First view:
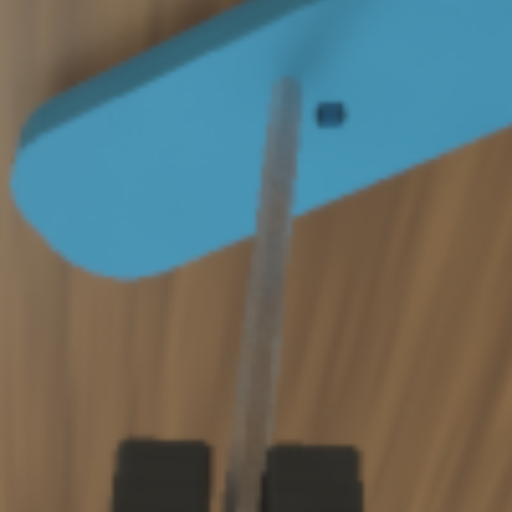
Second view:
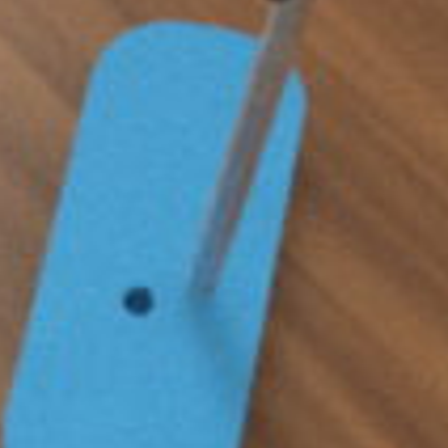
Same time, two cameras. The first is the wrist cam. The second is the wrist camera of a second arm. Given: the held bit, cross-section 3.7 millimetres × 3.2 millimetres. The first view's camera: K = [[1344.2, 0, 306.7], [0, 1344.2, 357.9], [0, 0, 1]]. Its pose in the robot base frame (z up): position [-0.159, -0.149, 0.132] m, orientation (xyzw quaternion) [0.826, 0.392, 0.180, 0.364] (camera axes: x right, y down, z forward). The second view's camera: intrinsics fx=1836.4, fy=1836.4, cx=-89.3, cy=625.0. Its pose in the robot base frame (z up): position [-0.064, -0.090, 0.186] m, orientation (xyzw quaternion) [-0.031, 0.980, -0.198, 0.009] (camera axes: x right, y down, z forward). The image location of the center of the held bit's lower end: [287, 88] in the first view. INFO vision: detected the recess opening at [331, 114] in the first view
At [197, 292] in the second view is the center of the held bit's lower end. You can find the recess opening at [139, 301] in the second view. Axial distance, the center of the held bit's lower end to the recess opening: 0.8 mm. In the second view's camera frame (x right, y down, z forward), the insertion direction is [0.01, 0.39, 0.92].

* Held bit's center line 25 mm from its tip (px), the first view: [272, 235]
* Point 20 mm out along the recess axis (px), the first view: [335, 232]
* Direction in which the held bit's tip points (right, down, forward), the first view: [0.05, -0.73, 0.68]
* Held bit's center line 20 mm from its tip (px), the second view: [234, 180]
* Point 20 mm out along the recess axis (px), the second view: [160, 195]
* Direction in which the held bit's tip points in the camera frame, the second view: [-0.05, 0.42, 0.91]
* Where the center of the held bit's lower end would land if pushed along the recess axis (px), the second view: [196, 296]
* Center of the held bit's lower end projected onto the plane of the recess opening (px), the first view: [287, 84]
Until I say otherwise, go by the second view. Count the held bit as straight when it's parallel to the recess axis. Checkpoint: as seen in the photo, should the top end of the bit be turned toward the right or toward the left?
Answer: left
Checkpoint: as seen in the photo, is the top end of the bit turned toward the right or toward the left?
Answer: right
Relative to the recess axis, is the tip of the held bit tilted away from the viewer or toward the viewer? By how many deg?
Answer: 2.6° toward
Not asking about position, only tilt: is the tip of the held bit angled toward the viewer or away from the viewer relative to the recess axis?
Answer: Toward
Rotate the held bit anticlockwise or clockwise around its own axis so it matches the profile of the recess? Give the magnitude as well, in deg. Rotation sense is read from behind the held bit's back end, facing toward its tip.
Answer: Unclear from this view: probably between 2.0° anticlockwise and 38.0° anticlockwise. A closer look or another angle would help.
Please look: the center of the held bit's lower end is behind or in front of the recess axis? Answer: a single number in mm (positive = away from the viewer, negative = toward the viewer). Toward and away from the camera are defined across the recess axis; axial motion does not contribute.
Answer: 2.2
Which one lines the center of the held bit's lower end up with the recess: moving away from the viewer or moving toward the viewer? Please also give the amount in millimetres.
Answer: 2.2 mm toward
